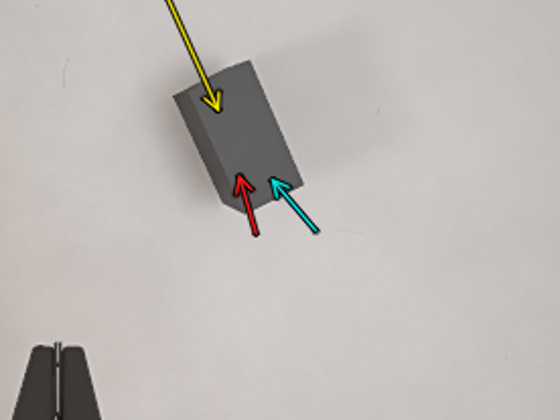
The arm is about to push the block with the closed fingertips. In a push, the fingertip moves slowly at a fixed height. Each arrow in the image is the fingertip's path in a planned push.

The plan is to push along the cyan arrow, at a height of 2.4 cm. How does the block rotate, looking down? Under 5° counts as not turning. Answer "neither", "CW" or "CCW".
neither
